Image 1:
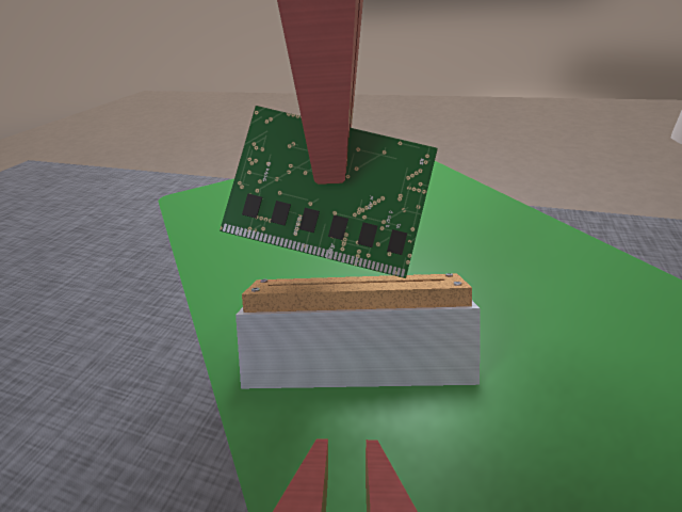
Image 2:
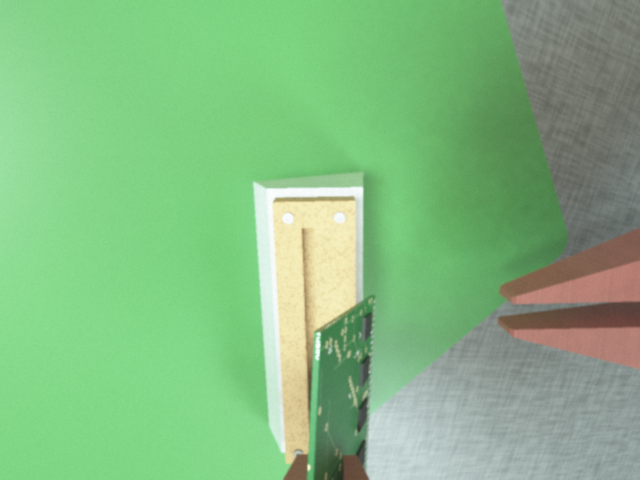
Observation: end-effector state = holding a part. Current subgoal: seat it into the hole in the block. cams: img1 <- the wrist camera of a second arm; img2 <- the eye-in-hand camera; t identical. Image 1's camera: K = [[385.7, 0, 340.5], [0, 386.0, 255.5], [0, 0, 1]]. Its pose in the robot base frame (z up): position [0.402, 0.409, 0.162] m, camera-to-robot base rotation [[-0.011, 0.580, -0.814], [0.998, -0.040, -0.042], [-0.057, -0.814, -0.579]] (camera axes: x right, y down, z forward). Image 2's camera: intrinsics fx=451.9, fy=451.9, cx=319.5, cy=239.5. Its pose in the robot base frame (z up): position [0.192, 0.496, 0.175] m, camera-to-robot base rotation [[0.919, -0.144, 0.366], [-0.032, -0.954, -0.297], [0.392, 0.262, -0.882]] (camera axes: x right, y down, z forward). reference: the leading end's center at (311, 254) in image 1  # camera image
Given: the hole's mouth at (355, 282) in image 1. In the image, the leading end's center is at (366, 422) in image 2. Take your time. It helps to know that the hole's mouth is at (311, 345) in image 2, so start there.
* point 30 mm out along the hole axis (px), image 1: (352, 225)
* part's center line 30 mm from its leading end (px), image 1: (327, 193)
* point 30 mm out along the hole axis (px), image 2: (306, 394)
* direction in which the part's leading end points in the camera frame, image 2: [0.30, -0.01, 0.95]
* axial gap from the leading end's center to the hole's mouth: 19 mm
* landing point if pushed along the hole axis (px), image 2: (363, 389)
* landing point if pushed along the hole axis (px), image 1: (313, 294)
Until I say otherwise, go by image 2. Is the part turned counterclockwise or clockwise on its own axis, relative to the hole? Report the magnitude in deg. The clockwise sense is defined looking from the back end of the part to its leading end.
clockwise, 1°
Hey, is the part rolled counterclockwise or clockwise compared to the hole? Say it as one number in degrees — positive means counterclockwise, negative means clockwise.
-1
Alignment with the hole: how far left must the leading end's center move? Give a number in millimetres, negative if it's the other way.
20
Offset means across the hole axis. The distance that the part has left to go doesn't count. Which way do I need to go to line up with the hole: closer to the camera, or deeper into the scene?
Closer to the camera.
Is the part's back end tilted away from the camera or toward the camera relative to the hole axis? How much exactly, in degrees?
toward, 17°
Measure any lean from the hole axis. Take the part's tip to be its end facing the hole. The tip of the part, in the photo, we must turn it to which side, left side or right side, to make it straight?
left
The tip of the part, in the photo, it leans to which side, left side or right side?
right
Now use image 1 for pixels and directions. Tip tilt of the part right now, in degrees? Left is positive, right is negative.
+17°
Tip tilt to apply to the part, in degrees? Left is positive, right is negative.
-17°
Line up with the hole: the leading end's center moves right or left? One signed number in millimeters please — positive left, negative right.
-21
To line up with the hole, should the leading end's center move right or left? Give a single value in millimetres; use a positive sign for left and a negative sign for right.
-21
